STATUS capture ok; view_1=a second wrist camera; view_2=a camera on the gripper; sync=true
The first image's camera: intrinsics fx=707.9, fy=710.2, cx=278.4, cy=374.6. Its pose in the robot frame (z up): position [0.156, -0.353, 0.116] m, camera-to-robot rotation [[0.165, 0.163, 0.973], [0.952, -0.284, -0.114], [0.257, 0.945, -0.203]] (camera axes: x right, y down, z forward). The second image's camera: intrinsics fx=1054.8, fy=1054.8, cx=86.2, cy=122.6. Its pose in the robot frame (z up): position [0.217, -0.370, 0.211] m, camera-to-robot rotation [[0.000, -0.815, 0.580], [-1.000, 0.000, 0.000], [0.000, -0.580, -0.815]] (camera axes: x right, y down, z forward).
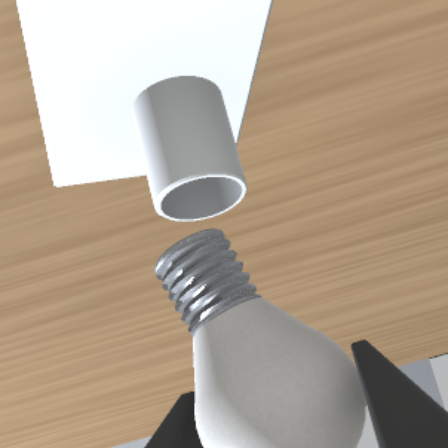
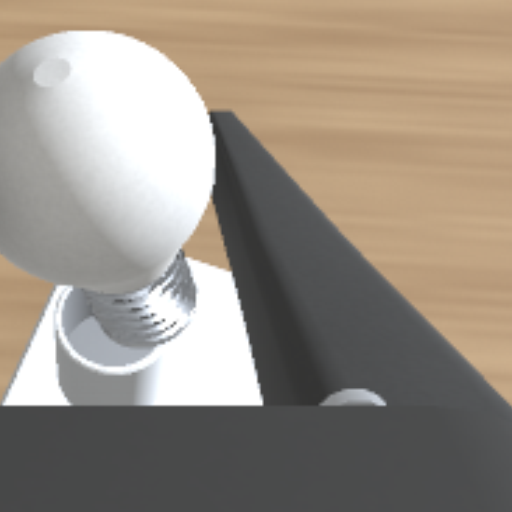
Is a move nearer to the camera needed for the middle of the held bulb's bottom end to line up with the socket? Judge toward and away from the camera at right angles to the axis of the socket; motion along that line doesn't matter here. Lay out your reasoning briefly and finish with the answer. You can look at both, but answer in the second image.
The second image: leading end at [146, 304], socket at [113, 317]
The first image: leading end at [188, 250], socket at [201, 199]
Let g be the gap along the axis, d the offset away from the second image's camera, and s the offset to the right in the second image
s ≈ 5.2 mm
In the second image it looks 2.4 mm out along the axis: 0.42 g + 0.91 d - 0.03 s = 2.4
In the first image it looks 9.3 mm out along the axis: 0.89 g + 0.45 d + 0.03 s = 9.3
Solving: g = 11.5 mm, d = -2.5 mm
Answer: no
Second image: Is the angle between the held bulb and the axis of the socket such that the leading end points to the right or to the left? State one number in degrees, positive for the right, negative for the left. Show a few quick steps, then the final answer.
Leading end at [146, 304]
50 mm back along its center line: [61, 96]
If it were straight, that would be at [165, 121]
The difference has a component of 106.3 px to the left
At about 8.13 px/mm, that's 106.3 / 8.13 = 13.1 mm
Its back end leans asin(13.1 / 50) = 15° that way, so its leading end points to the right
Answer: 15
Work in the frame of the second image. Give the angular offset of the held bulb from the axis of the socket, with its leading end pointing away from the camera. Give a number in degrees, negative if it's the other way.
-5
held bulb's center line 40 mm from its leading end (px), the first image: [286, 418]
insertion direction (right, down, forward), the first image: [-0.26, -0.94, 0.20]
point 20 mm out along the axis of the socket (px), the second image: [116, 261]
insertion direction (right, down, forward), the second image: [0.00, 0.58, 0.81]
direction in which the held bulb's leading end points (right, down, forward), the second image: [0.25, 0.64, 0.72]
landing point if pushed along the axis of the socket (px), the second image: [143, 334]
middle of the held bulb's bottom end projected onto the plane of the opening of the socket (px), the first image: [175, 200]
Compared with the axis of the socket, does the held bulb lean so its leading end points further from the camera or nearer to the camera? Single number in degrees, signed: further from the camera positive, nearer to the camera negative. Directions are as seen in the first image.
-3
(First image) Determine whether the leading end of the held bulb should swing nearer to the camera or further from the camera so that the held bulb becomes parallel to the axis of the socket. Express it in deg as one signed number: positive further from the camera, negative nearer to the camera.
3
